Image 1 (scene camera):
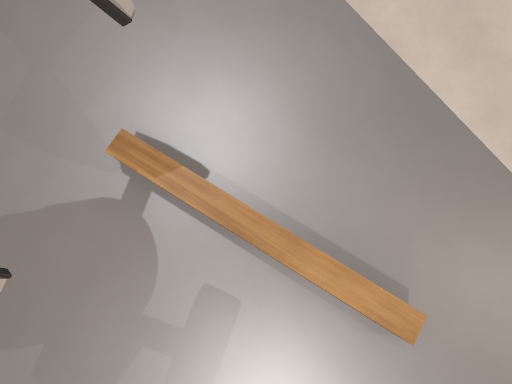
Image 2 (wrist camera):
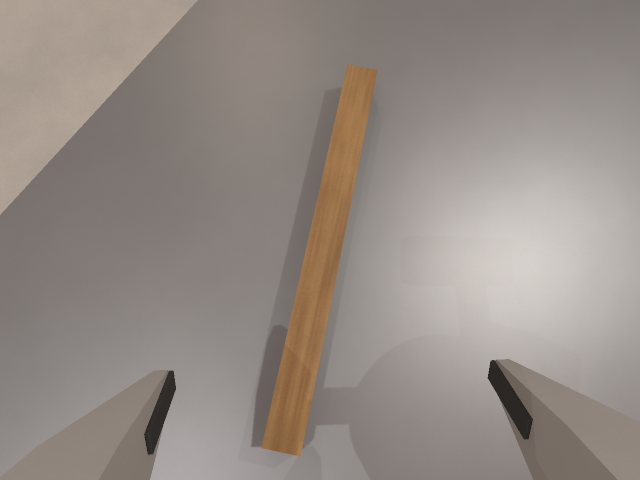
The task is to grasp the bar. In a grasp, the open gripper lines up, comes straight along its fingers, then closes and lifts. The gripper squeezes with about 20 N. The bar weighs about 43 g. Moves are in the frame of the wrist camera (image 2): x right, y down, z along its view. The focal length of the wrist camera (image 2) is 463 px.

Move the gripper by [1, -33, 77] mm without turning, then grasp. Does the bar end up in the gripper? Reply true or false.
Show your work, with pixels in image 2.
Open fingertips: [228, 258] and [430, 253]
Their height above the table: 30 mm
Way in: clear.
Between the pads: nothing. They close 10 mm short of it.
Answer: false
